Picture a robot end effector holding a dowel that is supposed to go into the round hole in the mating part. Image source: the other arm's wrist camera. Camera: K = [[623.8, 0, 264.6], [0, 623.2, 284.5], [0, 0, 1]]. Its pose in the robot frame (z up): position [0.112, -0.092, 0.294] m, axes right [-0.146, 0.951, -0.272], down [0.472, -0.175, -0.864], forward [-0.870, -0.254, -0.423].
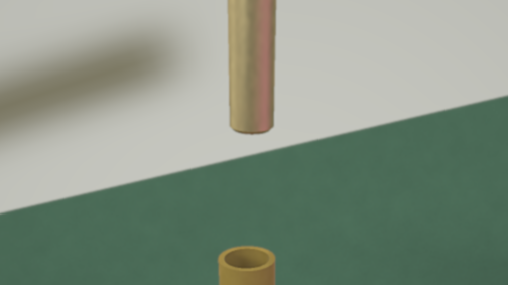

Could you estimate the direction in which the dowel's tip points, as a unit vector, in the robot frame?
[-0.03, -0.29, -0.96]
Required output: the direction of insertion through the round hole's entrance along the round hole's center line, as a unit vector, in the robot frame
[0.00, -0.28, -0.96]
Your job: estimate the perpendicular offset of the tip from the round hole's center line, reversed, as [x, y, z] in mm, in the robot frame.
[-0.4, -1.5, 0.4]
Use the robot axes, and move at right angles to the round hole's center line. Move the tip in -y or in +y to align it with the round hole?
-y
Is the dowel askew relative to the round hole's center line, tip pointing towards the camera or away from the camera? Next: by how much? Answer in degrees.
2° away
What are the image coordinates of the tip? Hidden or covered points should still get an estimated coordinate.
(251, 129)
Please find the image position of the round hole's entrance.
(246, 258)
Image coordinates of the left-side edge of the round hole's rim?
(223, 258)
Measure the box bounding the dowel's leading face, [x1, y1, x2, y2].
[233, 124, 269, 134]
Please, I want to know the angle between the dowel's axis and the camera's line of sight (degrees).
74
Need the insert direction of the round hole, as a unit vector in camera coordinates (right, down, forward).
[0.00, 0.88, 0.48]
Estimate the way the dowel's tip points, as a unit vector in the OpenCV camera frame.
[-0.01, 0.86, 0.50]
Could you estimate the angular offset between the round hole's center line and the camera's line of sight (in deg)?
64
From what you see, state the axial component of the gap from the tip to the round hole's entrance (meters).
0.030
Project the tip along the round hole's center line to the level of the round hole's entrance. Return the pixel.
(253, 259)
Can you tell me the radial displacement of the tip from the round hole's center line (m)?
0.002
